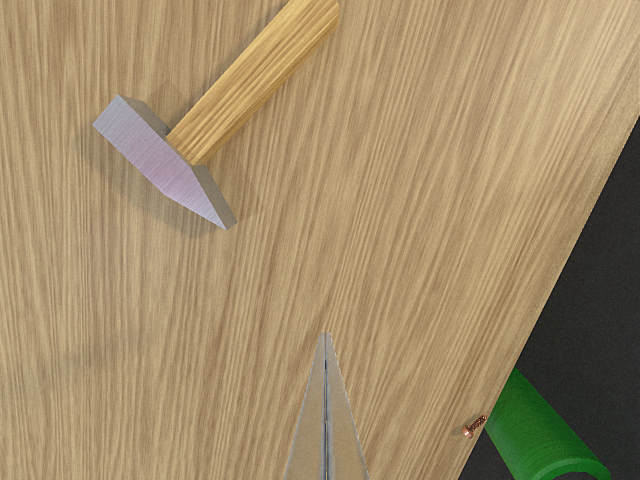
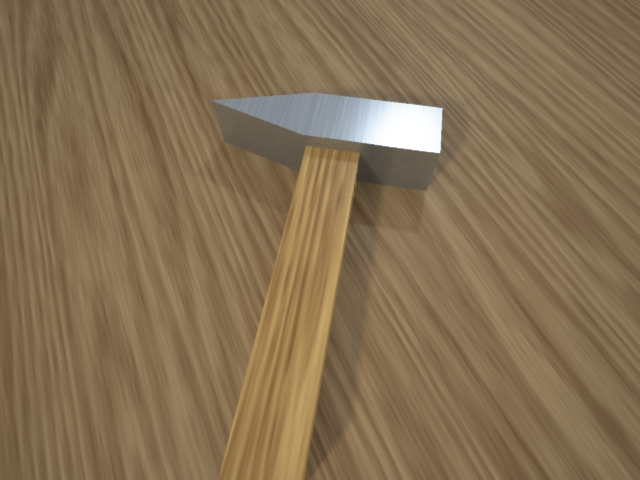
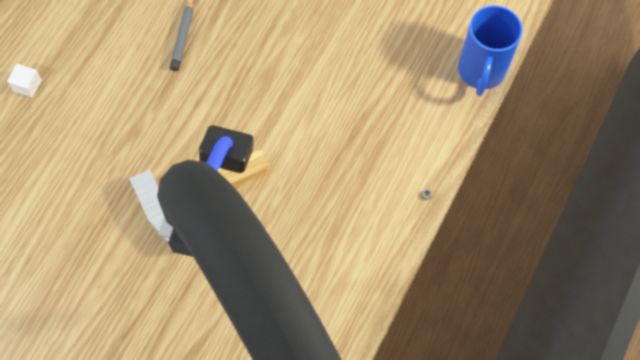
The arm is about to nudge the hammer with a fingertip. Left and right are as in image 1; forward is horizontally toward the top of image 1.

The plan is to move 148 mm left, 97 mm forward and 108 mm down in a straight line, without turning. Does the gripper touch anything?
Yes.
